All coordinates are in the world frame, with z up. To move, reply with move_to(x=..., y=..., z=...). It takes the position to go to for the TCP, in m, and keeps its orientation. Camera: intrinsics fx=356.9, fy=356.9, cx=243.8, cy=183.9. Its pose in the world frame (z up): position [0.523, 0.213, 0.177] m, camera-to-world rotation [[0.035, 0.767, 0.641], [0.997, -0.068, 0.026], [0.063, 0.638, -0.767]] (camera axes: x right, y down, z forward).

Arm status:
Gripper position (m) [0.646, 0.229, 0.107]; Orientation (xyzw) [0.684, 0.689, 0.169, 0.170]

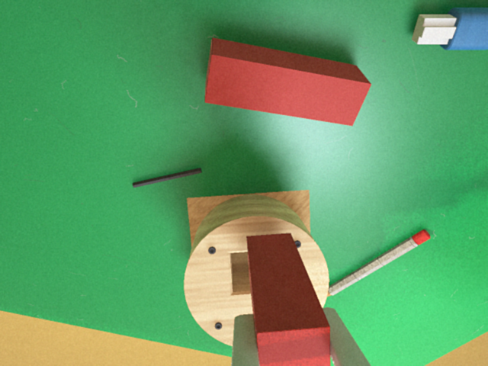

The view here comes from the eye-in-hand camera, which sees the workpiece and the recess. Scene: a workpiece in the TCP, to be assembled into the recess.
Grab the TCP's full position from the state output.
[0.646, 0.229, 0.107]

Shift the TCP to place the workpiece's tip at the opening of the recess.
move_to(x=0.661, y=0.220, z=0.106)
